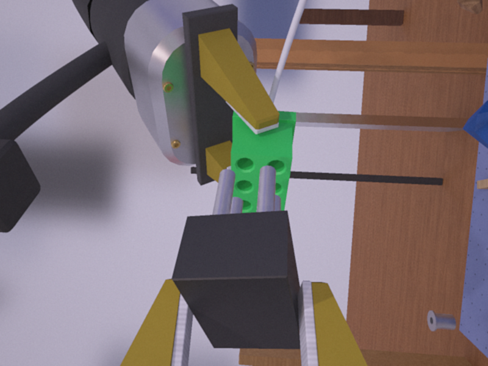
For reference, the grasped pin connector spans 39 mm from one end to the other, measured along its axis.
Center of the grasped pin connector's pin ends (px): (254, 200)
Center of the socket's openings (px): (259, 188)
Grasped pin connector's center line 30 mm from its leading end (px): (247, 286)
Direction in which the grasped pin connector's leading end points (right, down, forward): [0.09, -0.71, 0.70]
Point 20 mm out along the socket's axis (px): (256, 226)
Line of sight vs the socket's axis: 46 deg
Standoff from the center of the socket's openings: 26.7 mm
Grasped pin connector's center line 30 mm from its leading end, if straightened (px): (247, 286)
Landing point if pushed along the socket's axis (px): (259, 146)
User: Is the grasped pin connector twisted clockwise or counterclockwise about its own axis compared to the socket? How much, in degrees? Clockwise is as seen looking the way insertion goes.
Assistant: Counterclockwise, 12 deg
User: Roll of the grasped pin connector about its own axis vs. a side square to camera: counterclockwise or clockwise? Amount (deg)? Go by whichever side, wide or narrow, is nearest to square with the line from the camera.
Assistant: Counterclockwise, 13 deg
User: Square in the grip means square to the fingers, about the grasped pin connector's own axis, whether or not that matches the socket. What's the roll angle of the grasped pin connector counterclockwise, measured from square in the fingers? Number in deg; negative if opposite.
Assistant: 11
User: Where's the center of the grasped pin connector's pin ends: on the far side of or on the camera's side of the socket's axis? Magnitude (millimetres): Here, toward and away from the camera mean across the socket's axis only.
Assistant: Camera's side, 21.6 mm
